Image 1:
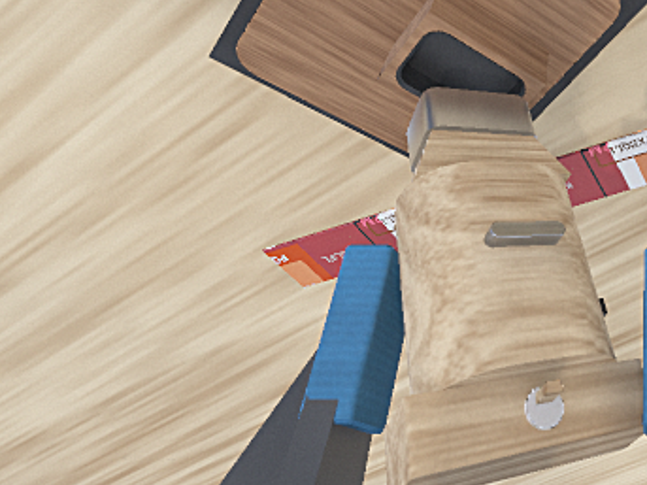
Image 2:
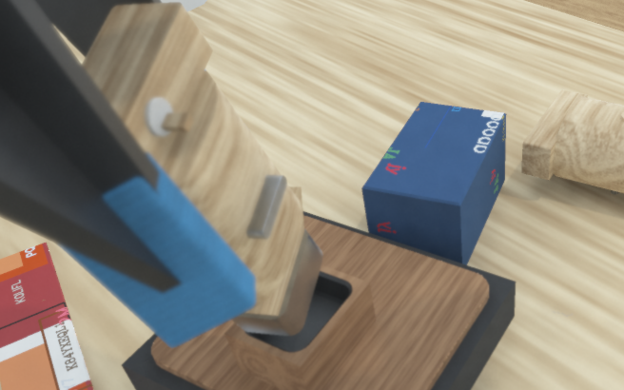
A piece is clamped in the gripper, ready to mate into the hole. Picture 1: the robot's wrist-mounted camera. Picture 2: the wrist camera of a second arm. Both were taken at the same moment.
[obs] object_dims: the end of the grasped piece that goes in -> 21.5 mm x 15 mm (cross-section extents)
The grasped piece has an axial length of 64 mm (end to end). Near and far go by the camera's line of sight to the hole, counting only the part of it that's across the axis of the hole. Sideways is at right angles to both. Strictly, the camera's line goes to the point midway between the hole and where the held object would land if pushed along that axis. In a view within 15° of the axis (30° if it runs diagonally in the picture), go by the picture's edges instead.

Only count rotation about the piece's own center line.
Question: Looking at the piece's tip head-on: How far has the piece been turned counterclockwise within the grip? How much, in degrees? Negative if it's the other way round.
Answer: 29.4
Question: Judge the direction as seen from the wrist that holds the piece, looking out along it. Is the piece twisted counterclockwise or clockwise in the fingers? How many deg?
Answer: Clockwise, 29.4°
